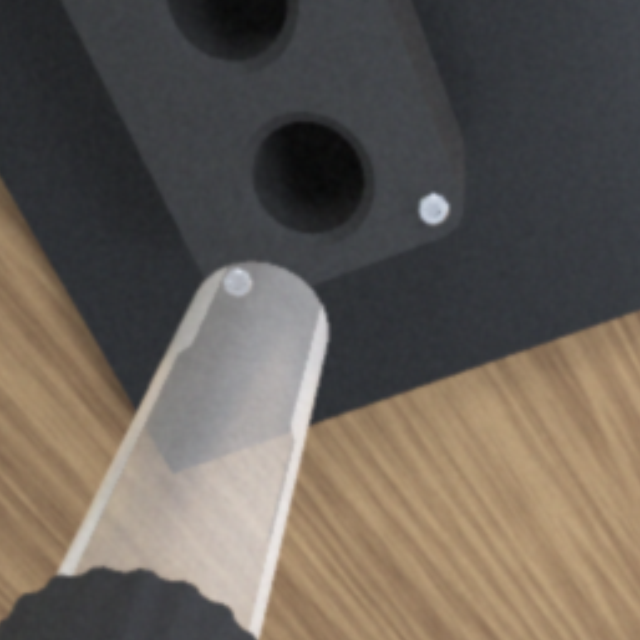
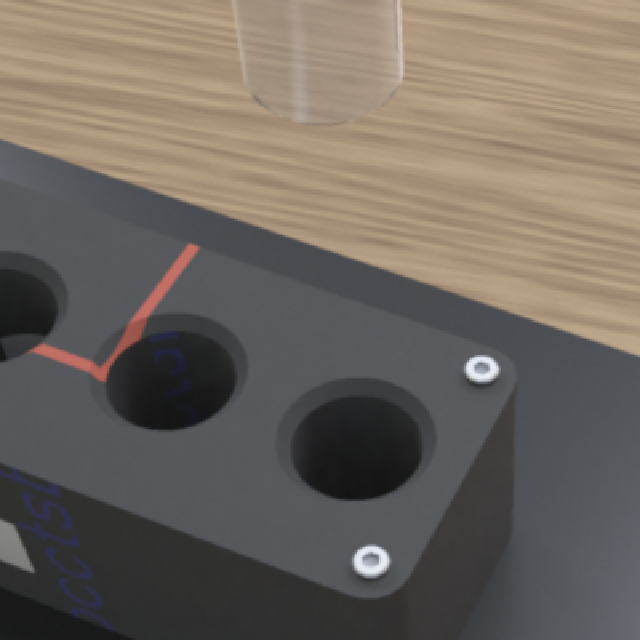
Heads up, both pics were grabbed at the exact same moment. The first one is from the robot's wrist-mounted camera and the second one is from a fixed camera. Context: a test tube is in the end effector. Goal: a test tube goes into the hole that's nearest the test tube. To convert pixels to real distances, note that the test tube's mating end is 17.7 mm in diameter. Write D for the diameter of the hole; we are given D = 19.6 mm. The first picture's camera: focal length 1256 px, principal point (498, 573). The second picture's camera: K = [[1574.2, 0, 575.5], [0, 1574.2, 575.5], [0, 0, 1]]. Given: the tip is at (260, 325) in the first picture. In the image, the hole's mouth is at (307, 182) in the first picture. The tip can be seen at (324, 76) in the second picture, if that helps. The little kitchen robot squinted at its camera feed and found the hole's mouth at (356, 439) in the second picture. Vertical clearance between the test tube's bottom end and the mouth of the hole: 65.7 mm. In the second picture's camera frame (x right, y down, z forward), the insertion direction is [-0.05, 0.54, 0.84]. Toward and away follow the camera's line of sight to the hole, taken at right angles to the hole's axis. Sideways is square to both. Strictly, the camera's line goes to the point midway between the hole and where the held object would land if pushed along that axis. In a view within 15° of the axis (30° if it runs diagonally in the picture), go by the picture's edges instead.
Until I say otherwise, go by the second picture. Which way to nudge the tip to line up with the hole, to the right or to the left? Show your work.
Tip at (324, 76), hole at (356, 439)
Gap along the axis ≈ 65.7 mm
Pushed straight in, it lands at (361, 437)
Its miss has a component of 5.9 px to the right
Scale that way ≈ 6.86 px/mm
Offset = 5.9 / 6.86 = 0.9 mm
Answer: Left
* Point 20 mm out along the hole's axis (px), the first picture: (293, 216)
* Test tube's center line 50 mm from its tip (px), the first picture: (190, 521)
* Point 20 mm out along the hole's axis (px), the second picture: (346, 349)
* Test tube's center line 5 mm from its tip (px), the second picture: (320, 40)
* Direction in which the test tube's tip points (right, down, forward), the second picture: [-0.06, 0.54, 0.84]
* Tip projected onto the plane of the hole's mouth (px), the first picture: (312, 183)
